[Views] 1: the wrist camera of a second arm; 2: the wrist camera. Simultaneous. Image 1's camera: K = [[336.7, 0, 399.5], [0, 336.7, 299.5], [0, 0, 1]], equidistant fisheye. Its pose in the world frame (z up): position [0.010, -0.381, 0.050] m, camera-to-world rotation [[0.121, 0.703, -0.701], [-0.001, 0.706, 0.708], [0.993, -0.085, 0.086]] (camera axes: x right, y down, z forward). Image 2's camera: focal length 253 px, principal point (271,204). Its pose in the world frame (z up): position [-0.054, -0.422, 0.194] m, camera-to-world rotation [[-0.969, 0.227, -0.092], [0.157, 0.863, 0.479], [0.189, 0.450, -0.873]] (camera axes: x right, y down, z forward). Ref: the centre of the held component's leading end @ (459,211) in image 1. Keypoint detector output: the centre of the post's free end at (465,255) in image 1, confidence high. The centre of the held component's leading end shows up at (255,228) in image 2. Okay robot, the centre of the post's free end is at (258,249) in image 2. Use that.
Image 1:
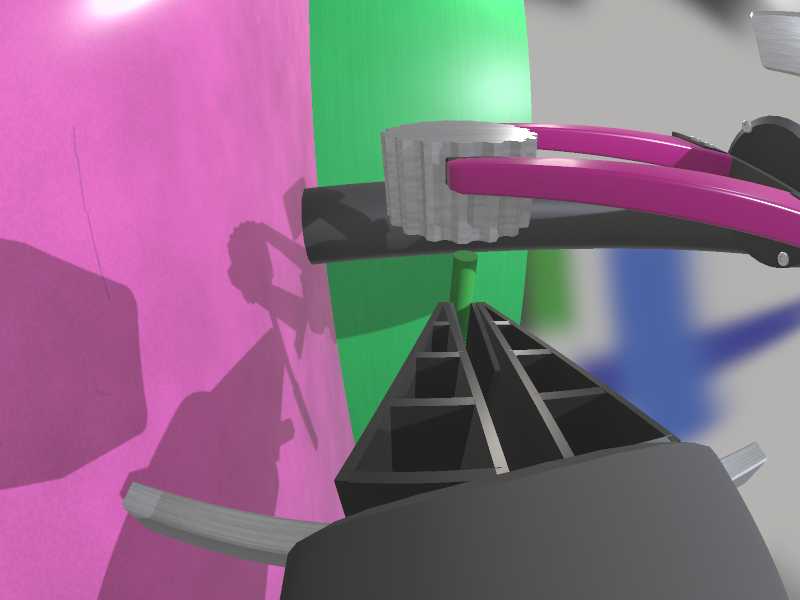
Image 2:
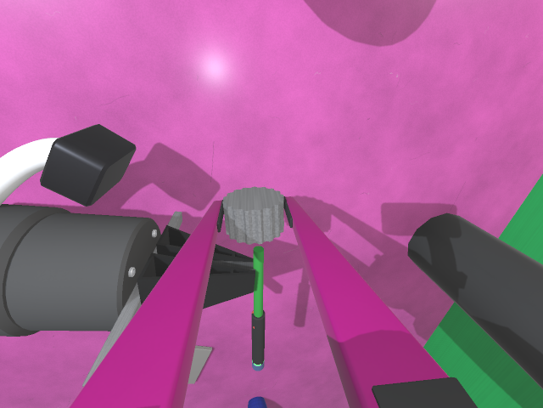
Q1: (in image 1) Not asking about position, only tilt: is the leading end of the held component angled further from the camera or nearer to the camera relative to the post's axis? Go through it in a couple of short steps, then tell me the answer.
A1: Leading end at (459,211)
10 mm back along its center line: (459,169)
If it were straight, that would be at (462,169)
The difference has a component of 0.5 px nearer to the camera
At about 0.91 px/mm, that's 0.5 / 0.91 = 0.5 mm
Its back end leans asin(0.5 / 10) = 3° that way, so its leading end points further from the camera
Answer: Further
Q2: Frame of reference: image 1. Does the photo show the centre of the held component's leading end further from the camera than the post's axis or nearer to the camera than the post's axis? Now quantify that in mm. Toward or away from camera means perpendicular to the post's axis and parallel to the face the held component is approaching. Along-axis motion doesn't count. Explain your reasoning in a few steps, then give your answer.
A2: Image 1: leading end at (459,211), post at (465,255)
Image 2: leading end at (255,228), post at (258,249)
Let g be the gap along the axis, d the offset away from image 1's camera, and s the offset to the right in image 1
s ≈ -2.6 mm
In image 1 it looks 10.2 mm out along the axis: 0.9 g + 0.44 d + 0.01 s = 10.2
In image 2 it looks -1.9 mm across the axis (right is positive): 0.98 d - 0.17 s = -1.9
Solving: g = 12.5 mm, d = -2.4 mm
Answer: Nearer, 2.4 mm
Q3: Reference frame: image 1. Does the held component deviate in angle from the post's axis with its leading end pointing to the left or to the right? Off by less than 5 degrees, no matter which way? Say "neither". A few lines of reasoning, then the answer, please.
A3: Leading end at (459,211)
10 mm back along its center line: (459,169)
If it were straight, that would be at (462,169)
The difference has a component of 2.7 px to the left
At about 4.54 px/mm, that's 2.7 / 4.54 = 0.6 mm
Its back end leans asin(0.6 / 10) = 3° that way, so its leading end points to the right
Answer: neither
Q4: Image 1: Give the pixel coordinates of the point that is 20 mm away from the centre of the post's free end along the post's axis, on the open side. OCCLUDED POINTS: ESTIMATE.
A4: (472,178)
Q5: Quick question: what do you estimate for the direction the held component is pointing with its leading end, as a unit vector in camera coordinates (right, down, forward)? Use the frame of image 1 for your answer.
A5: [0.07, 0.80, 0.60]
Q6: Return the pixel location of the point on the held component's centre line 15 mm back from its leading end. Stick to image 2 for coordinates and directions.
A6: (253,204)
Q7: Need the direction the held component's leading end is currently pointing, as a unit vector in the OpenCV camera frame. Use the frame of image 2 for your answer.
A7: [0.02, 0.91, 0.41]
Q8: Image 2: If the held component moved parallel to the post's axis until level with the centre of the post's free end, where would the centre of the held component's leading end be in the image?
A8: (255,246)
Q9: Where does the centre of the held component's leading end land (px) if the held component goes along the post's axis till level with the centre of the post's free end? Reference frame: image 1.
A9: (455,258)
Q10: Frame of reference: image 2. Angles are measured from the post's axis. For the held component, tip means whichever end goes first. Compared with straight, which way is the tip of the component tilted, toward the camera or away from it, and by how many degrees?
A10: Toward the camera, 4°
